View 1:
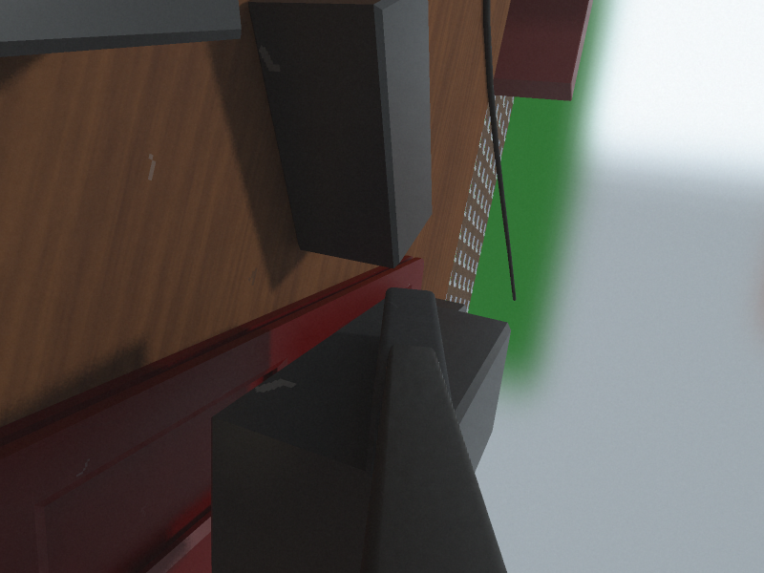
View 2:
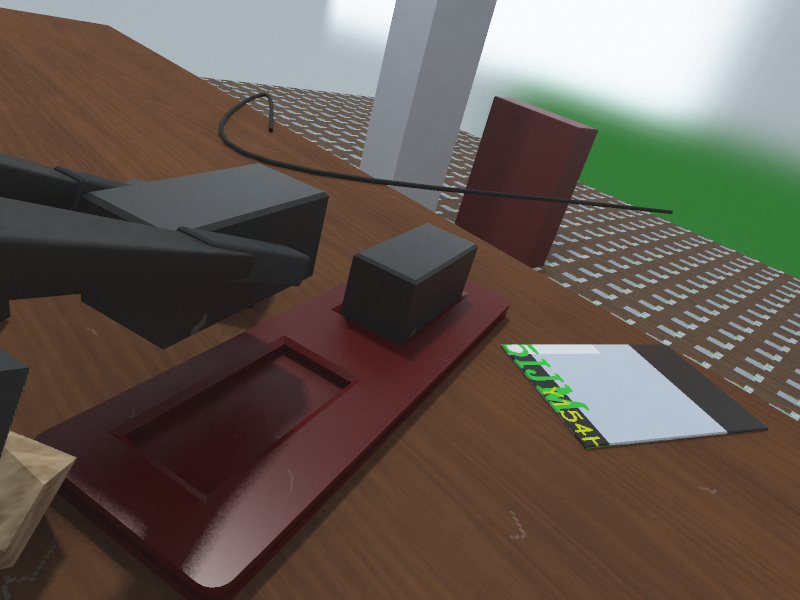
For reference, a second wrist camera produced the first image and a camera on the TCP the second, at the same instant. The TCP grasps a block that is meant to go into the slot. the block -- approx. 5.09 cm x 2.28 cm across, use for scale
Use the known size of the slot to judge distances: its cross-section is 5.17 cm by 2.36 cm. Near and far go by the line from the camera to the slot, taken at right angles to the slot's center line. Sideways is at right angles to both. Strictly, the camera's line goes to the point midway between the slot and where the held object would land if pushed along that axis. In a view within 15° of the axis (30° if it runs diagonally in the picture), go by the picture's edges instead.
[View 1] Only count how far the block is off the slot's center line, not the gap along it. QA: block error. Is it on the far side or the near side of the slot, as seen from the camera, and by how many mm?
Near side, 9 mm

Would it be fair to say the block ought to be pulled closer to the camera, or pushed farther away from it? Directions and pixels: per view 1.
pushed

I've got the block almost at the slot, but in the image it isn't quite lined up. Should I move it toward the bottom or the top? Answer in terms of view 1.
bottom

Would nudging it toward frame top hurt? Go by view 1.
Yes

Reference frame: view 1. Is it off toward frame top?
Yes

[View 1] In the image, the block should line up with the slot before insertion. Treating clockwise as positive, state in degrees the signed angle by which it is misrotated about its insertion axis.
-3°
